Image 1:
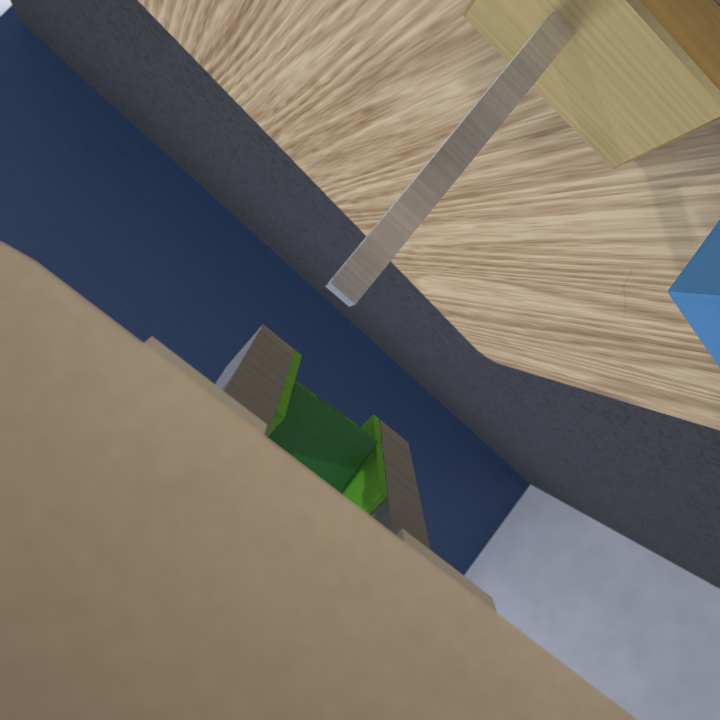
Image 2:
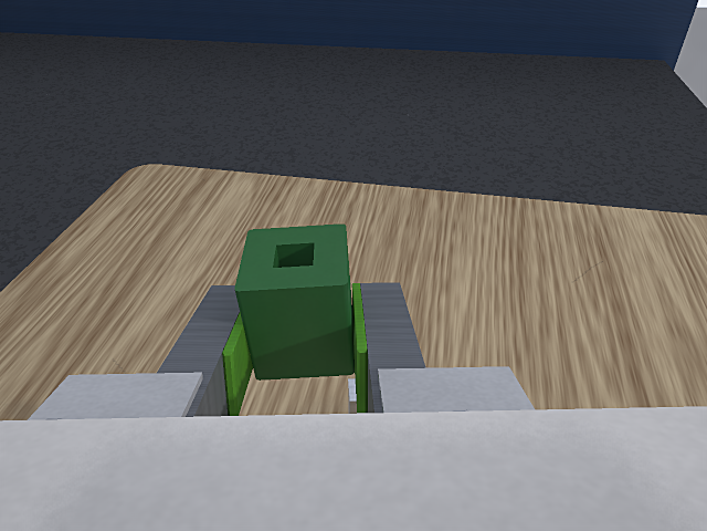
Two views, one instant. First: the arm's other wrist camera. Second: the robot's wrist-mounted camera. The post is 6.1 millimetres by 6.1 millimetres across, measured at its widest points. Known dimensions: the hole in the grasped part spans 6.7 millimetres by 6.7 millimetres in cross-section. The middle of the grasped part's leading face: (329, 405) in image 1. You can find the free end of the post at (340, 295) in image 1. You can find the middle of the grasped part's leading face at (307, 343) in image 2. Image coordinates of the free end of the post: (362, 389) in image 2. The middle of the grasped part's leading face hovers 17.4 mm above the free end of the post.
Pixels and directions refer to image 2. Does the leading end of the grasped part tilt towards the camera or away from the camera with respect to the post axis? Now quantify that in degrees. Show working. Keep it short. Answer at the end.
If it were straight, the grasped part would be seen about 44° from end-on
It's seen about 46° from end-on
Its back end leans 46 - 44 = 2° away from the camera, so its leading end points towards the camera
=> towards, 2°

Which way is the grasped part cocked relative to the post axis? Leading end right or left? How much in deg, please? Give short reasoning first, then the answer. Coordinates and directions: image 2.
Leading end at (307, 343)
20 mm back along its center line: (294, 258)
If it were straight, that would be at (301, 260)
The difference has a component of 6.5 px left
At about 5.91 px/mm, that's 6.5 / 5.91 = 1.1 mm
Its back end leans asin(1.1 / 20) = 3° that way, so its leading end points right
=> right, 3°

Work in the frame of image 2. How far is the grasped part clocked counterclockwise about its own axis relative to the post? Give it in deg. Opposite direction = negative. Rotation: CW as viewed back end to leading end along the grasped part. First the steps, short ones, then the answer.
Across its leading end, its midline runs from (260, 346) to (353, 340)
Matched to the post, that would run from (260, 347) to (353, 339)
So it's rolled about 2° clockwise
=> -2

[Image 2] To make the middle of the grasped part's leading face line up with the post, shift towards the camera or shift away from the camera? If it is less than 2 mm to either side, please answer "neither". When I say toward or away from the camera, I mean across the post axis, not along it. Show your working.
Image 2: leading end at (307, 343), post at (362, 389)
Image 1: leading end at (329, 405), post at (340, 295)
Let g be the gap along the axis, d the offset away from image 2's camera, and s the offset to the right in image 2
s ≈ -11.1 mm
In image 2 it looks 8.3 mm out along the axis: 0.63 g + 0.77 d + 0.05 s = 8.3
In image 1 it looks 16.8 mm out along the axis: 0.98 g + 0.18 d - 0.02 s = 16.8
Solving: g = 17.4 mm, d = -2.8 mm
=> away
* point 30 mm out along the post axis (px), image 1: (237, 421)
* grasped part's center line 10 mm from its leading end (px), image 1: (297, 450)
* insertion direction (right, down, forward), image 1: [0.62, -0.78, 0.12]
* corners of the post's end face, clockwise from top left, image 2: (348, 378), (375, 377), (378, 399), (349, 401)
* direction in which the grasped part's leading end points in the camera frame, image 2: [0.06, 0.80, 0.60]
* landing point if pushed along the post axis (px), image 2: (311, 401)
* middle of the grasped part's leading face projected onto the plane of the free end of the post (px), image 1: (387, 332)
